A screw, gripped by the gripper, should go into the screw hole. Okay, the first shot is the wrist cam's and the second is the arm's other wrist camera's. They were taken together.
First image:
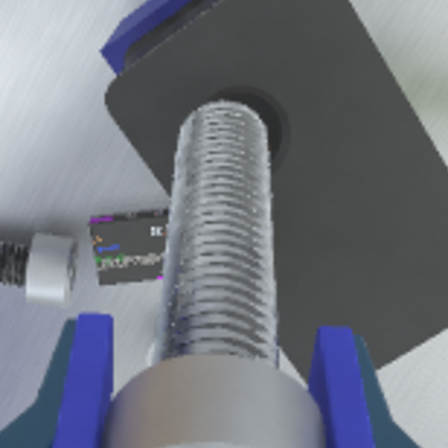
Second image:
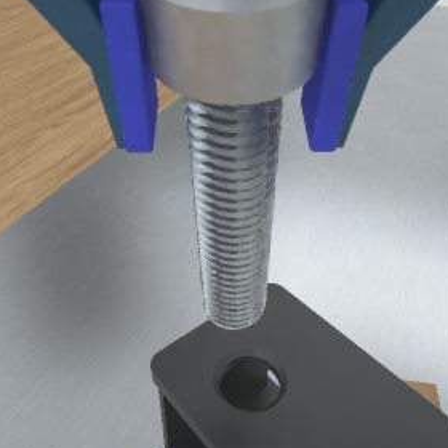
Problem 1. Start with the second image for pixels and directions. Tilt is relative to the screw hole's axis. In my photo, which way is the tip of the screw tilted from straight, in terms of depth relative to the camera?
Away from the camera
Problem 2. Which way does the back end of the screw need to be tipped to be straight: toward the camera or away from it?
The back end needs to be tipped away from the camera.
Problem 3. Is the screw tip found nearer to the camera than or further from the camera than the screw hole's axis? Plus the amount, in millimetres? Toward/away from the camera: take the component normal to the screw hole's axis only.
4.9 mm further
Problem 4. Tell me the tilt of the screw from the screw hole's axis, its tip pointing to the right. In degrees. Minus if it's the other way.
0.3
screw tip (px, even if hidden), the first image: (223, 141)
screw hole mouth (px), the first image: (240, 136)
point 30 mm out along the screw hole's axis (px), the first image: (246, 166)
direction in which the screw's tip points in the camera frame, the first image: [0.02, -0.62, 0.78]
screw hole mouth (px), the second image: (250, 378)
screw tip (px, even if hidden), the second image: (234, 302)
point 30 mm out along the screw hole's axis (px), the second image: (253, 317)
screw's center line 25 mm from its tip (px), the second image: (234, 257)
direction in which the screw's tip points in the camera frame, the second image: [-0.01, 0.68, 0.73]
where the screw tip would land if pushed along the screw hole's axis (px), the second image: (233, 365)
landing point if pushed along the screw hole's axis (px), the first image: (220, 113)
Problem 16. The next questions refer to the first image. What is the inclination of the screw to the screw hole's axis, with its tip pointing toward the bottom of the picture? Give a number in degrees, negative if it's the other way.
-13.9
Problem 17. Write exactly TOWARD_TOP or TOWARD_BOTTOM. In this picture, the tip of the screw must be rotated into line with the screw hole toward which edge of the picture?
TOWARD_BOTTOM
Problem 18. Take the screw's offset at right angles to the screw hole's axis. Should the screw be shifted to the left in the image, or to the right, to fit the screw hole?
It should be shifted to the right.
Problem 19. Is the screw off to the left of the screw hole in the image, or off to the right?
It's off to the left.
